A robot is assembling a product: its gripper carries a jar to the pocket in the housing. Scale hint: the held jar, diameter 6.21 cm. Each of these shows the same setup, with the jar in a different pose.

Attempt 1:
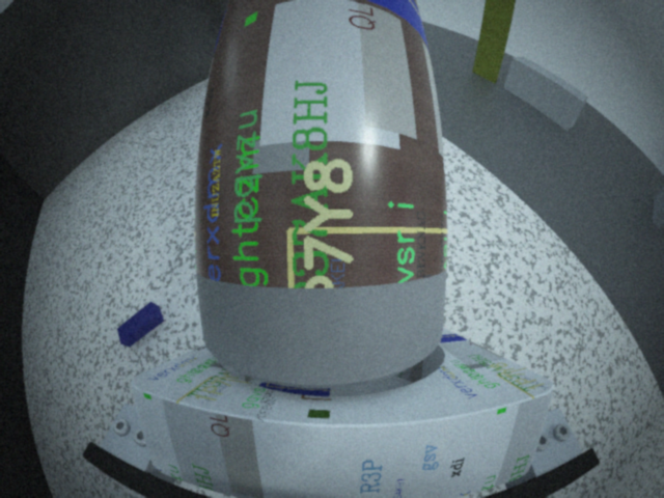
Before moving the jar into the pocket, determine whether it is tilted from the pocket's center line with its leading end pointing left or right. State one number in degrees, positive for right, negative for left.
1
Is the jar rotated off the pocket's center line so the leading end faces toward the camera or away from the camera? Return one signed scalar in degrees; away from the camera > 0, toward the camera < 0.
9
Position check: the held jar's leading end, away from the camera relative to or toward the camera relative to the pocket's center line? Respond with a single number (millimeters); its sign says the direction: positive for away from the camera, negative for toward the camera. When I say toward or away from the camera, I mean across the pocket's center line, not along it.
-7
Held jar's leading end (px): (322, 329)
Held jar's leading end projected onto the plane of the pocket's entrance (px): (322, 354)

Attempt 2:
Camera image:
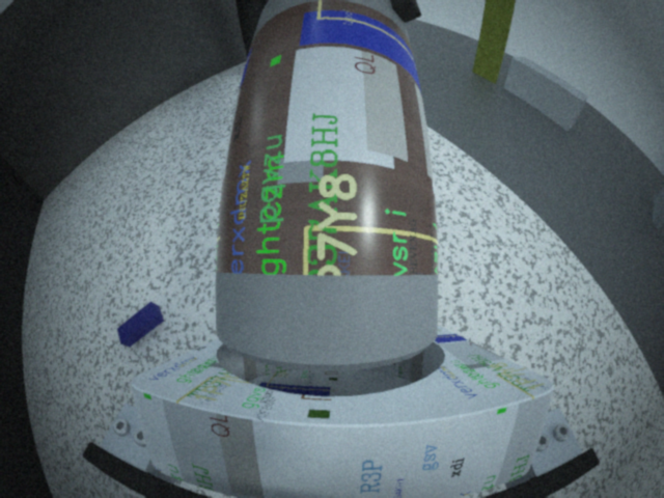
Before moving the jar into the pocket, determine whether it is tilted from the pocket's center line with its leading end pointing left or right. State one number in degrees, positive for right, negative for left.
0
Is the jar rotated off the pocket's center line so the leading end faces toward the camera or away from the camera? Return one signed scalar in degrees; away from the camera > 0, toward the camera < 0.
0
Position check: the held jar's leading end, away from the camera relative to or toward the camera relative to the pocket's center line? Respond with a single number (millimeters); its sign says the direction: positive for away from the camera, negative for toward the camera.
-1
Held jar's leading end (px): (326, 336)
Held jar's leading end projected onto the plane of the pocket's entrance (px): (326, 349)

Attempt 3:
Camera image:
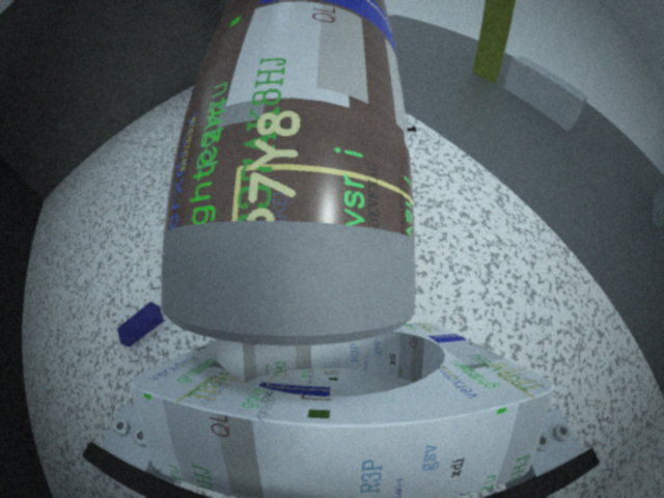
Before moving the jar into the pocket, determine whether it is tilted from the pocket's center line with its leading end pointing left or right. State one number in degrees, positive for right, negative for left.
0
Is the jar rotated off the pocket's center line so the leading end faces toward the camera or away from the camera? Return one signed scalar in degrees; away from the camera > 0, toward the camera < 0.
0
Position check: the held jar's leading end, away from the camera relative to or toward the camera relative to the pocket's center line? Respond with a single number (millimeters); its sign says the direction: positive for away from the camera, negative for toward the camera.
-10
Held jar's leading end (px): (288, 315)
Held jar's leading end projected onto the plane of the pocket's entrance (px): (289, 358)

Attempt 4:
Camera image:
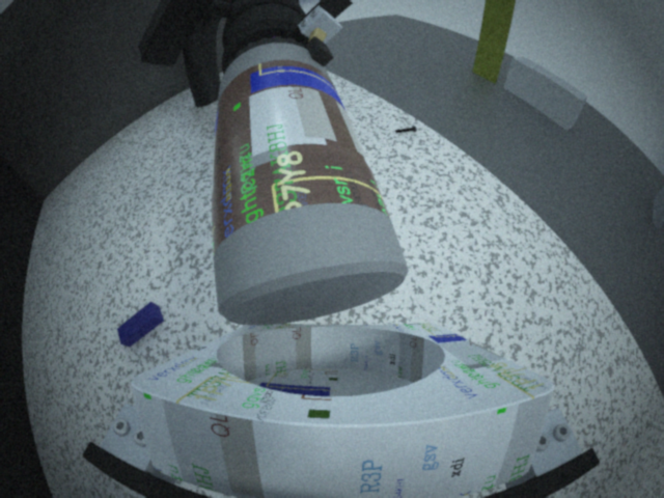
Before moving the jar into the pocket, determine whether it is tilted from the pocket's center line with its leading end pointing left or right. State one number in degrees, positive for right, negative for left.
13
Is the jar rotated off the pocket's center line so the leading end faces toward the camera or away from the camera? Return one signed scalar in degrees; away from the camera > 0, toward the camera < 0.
-17
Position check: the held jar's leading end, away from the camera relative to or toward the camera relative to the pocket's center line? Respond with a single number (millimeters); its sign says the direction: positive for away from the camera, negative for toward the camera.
8
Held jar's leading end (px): (316, 305)
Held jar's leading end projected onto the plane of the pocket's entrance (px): (316, 341)

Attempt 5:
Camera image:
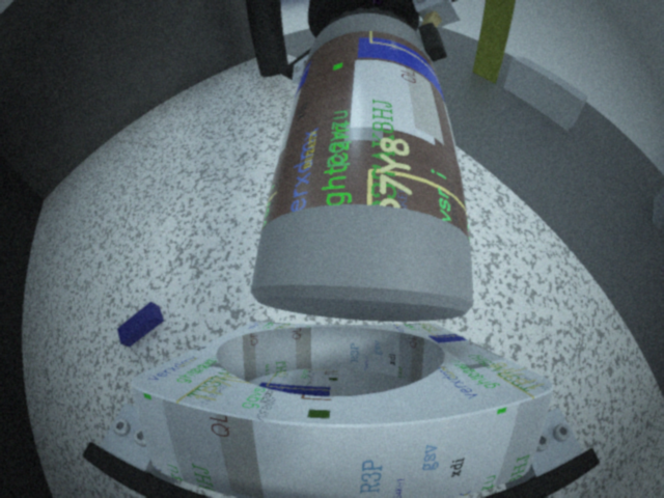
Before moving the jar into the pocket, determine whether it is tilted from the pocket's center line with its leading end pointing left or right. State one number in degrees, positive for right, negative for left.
-4
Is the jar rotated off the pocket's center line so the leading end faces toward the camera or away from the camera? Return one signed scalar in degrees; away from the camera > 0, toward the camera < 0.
-13
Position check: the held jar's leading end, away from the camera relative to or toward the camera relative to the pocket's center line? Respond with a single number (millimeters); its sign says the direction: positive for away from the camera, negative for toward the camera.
-2
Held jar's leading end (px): (360, 314)
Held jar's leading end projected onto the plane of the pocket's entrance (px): (360, 350)

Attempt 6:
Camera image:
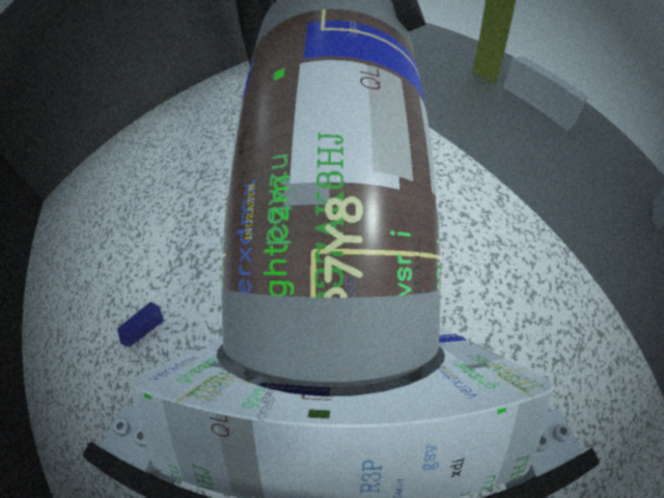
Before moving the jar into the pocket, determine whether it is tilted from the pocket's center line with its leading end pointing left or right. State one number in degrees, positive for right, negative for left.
0
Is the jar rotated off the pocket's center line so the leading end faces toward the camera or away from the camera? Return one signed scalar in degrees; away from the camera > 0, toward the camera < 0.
0
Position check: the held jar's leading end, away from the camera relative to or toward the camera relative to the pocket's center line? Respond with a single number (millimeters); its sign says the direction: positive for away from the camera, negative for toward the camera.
0
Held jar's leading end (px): (330, 347)
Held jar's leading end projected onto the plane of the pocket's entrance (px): (330, 348)

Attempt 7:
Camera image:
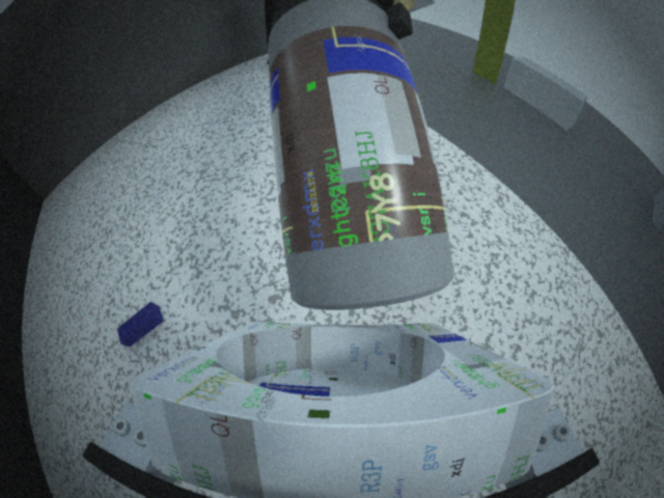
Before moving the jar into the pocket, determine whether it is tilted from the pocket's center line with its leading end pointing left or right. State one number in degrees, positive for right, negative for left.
8
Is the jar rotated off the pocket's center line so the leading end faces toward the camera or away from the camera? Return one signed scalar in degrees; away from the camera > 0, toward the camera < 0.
6
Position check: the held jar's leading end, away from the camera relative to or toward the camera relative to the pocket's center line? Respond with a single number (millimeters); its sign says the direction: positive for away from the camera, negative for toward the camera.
25
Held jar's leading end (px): (372, 290)
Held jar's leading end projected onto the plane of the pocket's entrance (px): (372, 331)

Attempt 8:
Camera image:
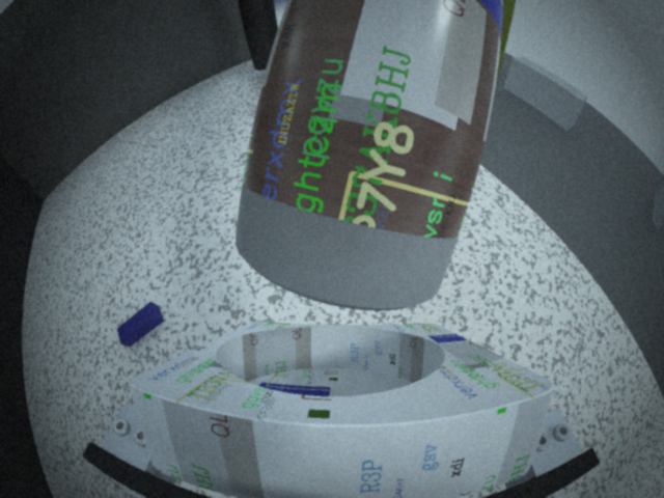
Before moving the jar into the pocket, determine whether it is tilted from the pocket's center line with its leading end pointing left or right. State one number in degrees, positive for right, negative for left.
-12
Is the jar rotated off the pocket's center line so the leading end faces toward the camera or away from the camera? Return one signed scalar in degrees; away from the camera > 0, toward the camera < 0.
25
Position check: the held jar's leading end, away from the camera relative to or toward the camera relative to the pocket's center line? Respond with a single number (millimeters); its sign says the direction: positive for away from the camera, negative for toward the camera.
2
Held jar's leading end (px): (339, 256)
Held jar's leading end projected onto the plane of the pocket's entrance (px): (338, 346)
